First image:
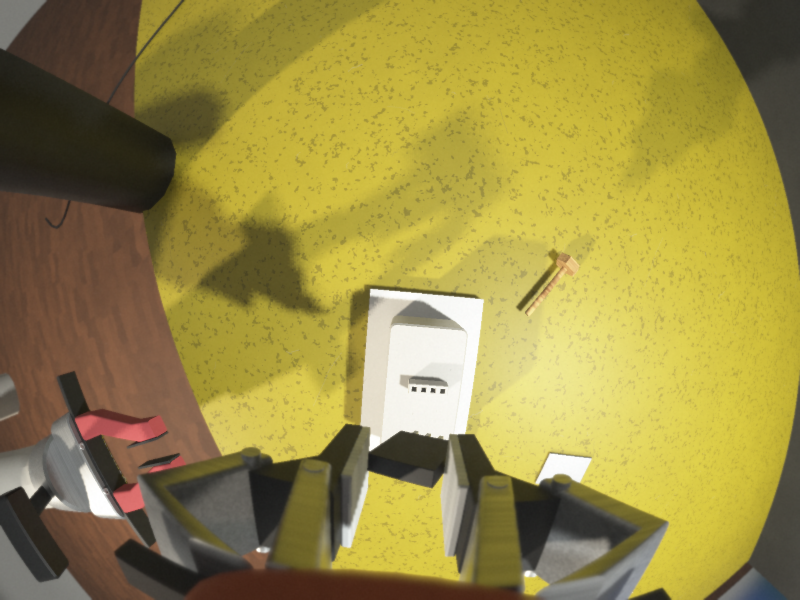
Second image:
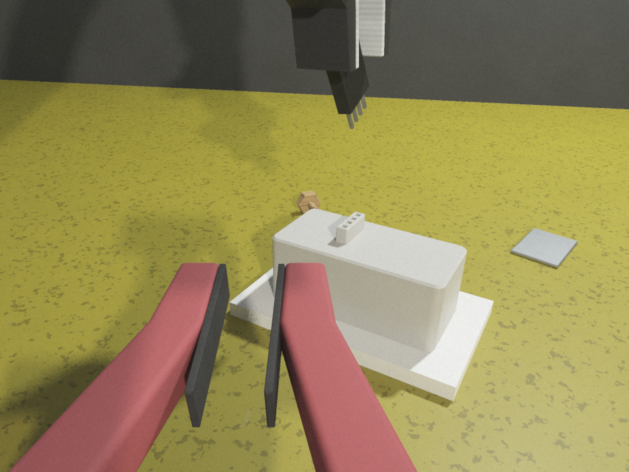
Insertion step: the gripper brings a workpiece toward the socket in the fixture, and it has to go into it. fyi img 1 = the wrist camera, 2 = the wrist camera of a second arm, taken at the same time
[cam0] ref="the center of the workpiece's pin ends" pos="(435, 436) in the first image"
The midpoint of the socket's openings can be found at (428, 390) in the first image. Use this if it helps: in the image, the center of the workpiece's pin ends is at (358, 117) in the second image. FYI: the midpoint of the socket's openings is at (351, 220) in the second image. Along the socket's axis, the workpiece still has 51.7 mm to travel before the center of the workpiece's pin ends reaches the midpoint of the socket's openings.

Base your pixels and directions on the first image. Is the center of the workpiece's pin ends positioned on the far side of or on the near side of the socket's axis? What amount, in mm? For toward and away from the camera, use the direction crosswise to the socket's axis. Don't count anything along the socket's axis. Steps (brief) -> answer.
The first image: leading end at (435, 436), socket at (428, 390)
The second image: leading end at (358, 117), socket at (351, 220)
Let g be the gap along the axis, d the offset away from the first image's camera, and s the offset to the right in the first image
s ≈ -1.2 mm
In the first image it looks 18.3 mm out along the axis: 0.34 g + 0.94 d + 0.01 s = 18.3
In the second image it looks 46.1 mm out along the axis: 0.9 g - 0.05 d + 0.43 s = 46.1
Solving: g = 51.8 mm, d = 0.7 mm
Answer: Far side, 0.7 mm
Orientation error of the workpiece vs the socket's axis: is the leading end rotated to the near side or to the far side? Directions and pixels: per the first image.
Far side
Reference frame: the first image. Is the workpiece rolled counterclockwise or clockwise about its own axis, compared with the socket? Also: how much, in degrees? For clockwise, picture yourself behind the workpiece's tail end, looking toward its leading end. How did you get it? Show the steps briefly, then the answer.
Across its leading end, its midline runs from (414, 432) to (456, 440)
Matched to the socket, that would run from (414, 431) to (456, 440)
So it's rolled about 1° counterclockwise
Answer: Counterclockwise, 1 deg
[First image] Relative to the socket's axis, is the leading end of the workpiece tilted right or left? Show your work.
Leading end at (435, 436)
30 mm back along its center line: (405, 464)
If it were straight, that would be at (443, 480)
The difference has a component of 34.1 px left
At about 3.31 px/mm, that's 34.1 / 3.31 = 10.3 mm
Its tail end leans asin(10.3 / 30) = 20° that way, so its leading end points right
Answer: Right
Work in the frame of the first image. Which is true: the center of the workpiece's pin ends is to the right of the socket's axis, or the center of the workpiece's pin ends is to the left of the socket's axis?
Left
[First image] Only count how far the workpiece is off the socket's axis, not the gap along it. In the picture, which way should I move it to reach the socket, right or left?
right
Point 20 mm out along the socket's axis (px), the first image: (431, 404)
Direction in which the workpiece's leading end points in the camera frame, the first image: [0.39, 0.08, 0.92]
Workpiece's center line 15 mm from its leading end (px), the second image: (351, 88)
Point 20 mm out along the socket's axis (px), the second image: (353, 182)
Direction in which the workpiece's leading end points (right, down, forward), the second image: [0.26, 0.68, 0.68]
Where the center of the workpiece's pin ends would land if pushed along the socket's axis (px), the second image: (352, 221)
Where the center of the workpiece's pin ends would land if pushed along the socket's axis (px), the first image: (426, 391)
